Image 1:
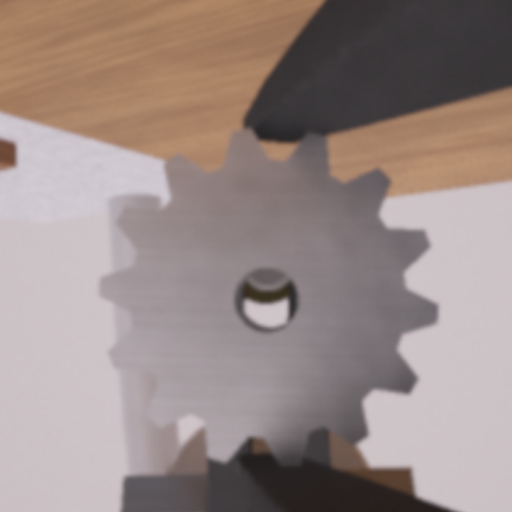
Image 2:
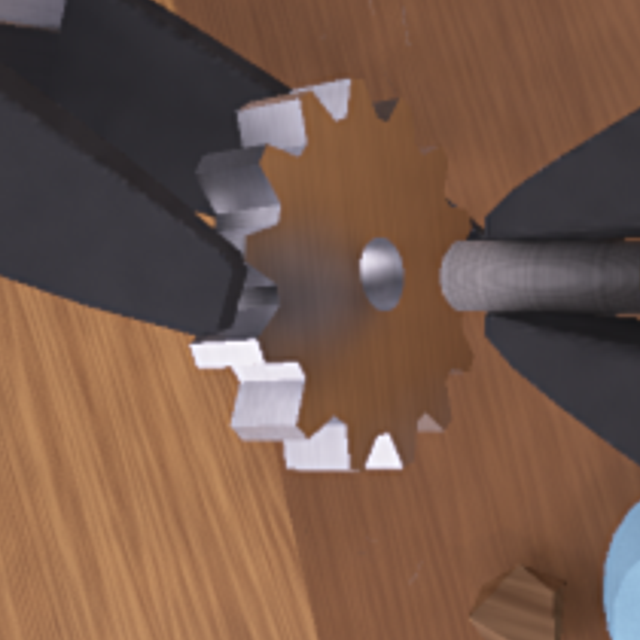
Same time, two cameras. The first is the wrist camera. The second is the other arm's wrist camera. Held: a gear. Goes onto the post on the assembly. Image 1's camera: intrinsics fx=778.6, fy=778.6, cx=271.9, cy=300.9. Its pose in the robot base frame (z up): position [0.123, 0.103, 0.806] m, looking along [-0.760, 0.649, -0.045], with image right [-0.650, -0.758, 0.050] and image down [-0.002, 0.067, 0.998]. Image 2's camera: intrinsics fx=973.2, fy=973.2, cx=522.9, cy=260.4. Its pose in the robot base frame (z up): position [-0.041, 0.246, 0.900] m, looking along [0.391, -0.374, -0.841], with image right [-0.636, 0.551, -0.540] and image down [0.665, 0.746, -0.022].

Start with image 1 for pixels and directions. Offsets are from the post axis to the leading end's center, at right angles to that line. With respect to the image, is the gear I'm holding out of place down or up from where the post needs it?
down
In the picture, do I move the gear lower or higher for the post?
Move it higher in the picture.
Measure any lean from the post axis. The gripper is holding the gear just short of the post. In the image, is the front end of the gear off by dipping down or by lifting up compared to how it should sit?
up
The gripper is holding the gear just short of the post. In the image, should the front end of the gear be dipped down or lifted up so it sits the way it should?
down
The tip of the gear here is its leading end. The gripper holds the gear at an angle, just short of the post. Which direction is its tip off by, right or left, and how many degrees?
Right, 5.0 degrees
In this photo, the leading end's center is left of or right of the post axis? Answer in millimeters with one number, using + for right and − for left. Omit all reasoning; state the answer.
0.4
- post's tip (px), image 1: (267, 263)
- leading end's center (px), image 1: (271, 296)
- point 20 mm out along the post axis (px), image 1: (269, 262)
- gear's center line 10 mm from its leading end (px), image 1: (266, 300)
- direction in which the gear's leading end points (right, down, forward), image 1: [0.07, -0.06, 1.00]
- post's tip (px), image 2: (455, 275)
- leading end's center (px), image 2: (383, 274)
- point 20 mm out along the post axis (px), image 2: (339, 274)
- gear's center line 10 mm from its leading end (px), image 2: (323, 279)
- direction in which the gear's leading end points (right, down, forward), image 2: [0.89, -0.09, -0.44]
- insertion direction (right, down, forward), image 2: [0.88, 0.00, -0.47]
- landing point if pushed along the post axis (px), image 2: (433, 274)
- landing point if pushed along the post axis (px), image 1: (270, 295)
